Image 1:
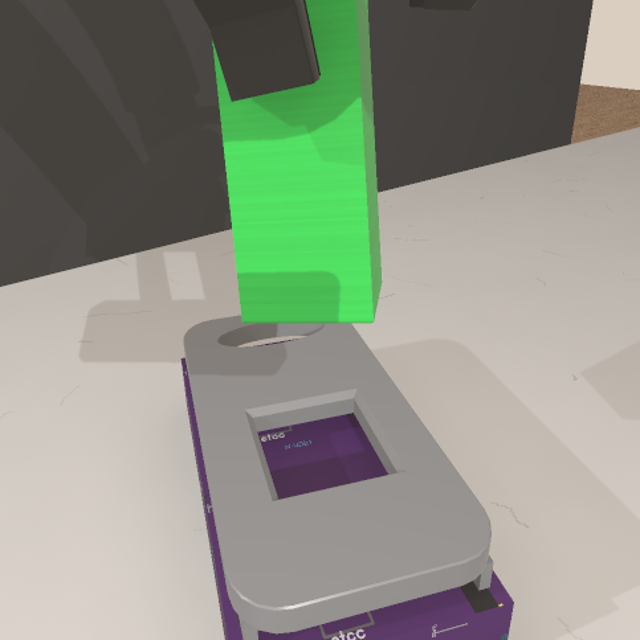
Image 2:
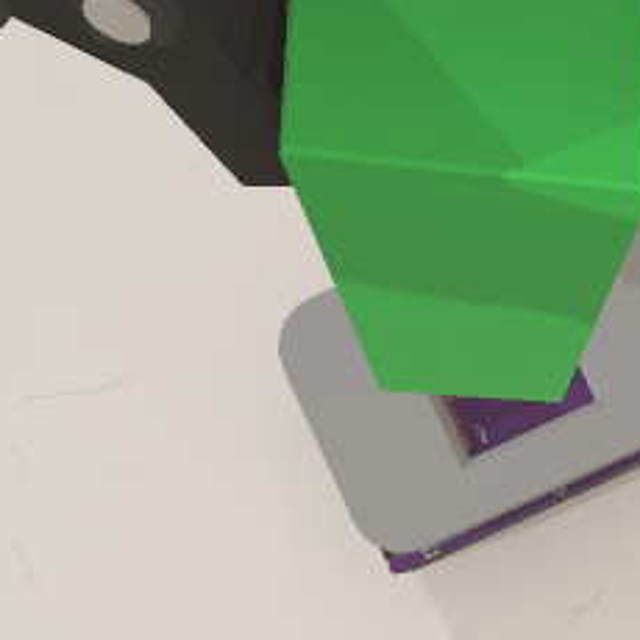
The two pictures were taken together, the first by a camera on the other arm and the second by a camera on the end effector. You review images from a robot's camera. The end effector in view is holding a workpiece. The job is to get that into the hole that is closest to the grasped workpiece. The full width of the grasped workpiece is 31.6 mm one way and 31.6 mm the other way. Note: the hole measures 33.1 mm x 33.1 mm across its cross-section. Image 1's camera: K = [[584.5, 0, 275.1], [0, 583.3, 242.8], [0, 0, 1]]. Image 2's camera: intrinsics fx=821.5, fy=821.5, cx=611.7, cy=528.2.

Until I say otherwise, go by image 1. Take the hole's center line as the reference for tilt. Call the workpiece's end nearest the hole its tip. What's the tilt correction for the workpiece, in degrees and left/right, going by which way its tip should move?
3° left
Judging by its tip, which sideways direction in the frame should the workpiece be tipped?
Left
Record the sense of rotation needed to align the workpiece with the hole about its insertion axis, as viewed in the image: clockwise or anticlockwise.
anticlockwise
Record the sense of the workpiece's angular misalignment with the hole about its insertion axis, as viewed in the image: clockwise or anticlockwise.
clockwise
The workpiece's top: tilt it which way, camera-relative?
Toward the camera.
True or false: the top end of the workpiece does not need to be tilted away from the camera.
True
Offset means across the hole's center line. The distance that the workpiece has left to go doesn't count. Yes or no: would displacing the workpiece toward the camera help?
Yes
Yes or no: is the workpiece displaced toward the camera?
No
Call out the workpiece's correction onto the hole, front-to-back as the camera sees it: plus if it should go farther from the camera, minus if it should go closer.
-1.6 mm
